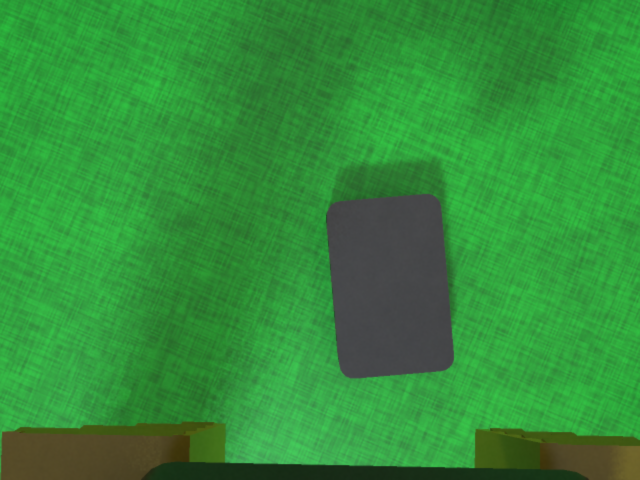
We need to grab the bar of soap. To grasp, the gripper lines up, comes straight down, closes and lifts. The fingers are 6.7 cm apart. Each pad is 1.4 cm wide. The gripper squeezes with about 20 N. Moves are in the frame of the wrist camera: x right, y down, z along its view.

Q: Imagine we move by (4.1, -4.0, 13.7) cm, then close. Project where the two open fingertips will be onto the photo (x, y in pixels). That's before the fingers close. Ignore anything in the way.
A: (349, 270) and (477, 273)

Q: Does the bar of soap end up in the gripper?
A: No

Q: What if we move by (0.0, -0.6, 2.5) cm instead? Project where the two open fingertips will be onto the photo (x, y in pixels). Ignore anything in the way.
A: (238, 398) and (452, 402)

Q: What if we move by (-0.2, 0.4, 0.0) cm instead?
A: (216, 463) and (466, 468)

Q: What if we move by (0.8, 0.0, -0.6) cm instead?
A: (252, 458) and (512, 463)
